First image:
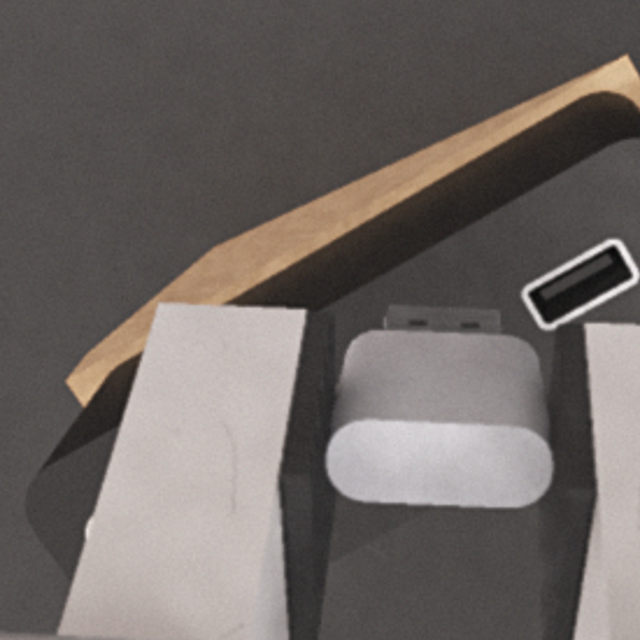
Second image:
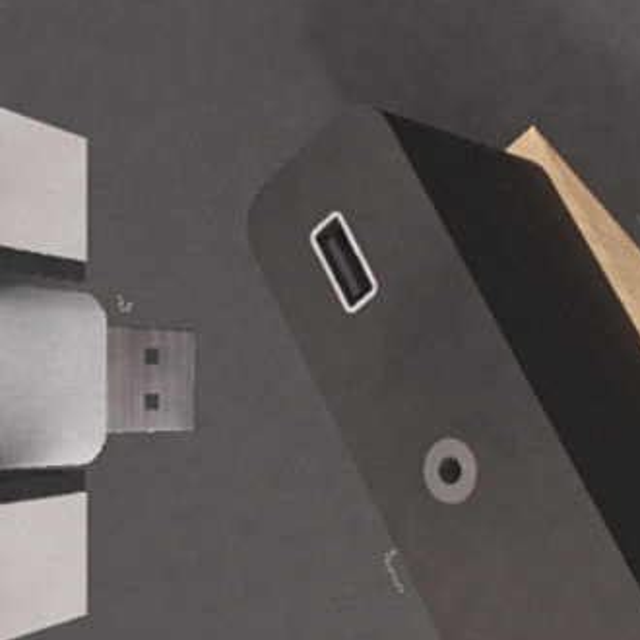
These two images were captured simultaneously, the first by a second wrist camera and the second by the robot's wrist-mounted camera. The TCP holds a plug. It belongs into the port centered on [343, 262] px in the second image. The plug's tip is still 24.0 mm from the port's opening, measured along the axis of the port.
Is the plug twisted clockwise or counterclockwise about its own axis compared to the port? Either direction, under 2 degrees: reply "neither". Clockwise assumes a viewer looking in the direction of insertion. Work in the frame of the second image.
clockwise
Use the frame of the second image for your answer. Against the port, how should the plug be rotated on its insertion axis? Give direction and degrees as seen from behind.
Anticlockwise 33°
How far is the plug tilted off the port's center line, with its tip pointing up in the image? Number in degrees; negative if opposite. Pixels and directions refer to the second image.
0
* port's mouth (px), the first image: [580, 284]
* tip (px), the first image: [443, 326]
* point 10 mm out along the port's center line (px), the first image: [588, 309]
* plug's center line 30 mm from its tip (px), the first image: [440, 441]
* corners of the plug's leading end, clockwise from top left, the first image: [387, 304], [500, 309], [498, 349], [386, 344]
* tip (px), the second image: [181, 380]
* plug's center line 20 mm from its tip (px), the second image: [11, 377]
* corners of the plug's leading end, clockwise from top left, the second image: [169, 330], [195, 330], [194, 429], [168, 429]
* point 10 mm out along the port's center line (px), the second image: [286, 253]
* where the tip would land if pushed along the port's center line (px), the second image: [332, 382]
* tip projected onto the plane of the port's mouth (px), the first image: [444, 264]
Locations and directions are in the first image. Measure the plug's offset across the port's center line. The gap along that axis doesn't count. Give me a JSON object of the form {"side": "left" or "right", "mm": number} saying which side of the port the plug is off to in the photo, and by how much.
{"side": "left", "mm": 16.2}
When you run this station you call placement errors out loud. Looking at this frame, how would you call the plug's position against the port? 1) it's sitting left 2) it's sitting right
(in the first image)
1
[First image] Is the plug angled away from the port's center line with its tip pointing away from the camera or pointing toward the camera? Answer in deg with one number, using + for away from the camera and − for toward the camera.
0
